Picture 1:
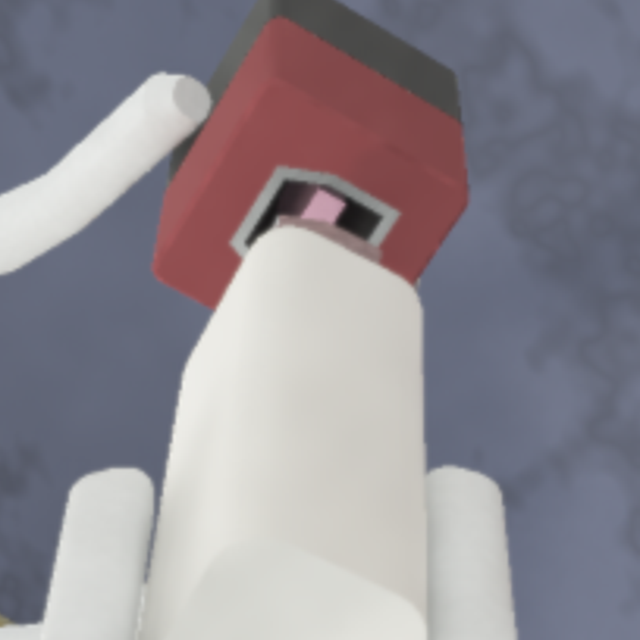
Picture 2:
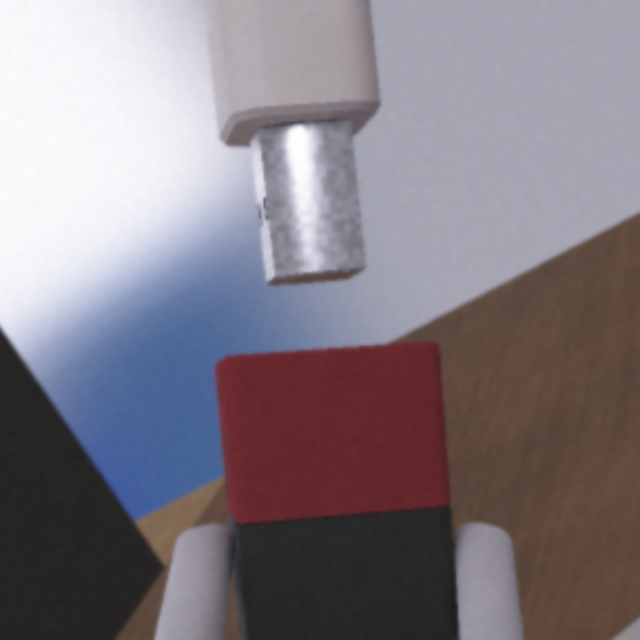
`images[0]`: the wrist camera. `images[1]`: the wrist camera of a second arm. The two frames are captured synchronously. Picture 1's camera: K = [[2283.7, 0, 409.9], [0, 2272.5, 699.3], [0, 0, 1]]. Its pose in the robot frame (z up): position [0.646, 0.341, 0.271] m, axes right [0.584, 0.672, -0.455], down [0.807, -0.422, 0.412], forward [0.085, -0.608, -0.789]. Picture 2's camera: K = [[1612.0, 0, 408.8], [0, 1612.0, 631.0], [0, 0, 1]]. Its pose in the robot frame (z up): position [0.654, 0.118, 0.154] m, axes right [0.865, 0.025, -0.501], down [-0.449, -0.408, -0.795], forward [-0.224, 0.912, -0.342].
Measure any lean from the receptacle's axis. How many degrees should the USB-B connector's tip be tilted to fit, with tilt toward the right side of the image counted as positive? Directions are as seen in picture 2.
-1.6°
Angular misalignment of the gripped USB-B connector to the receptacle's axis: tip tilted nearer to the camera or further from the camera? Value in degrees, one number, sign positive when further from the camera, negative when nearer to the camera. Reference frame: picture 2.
-0.8
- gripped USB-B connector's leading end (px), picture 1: (307, 270)
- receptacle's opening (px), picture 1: (309, 236)
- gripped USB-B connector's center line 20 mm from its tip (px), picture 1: (297, 397)
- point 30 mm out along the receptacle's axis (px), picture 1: (301, 437)
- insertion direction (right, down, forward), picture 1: [-0.02, -0.58, 0.81]
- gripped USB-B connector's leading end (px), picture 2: (314, 279)
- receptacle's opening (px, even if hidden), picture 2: (321, 351)
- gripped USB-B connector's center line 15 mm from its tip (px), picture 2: (294, 91)
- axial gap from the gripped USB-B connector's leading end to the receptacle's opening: 6 mm
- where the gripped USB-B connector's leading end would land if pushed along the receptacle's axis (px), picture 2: (320, 351)
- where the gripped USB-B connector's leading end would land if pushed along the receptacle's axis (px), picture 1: (309, 236)
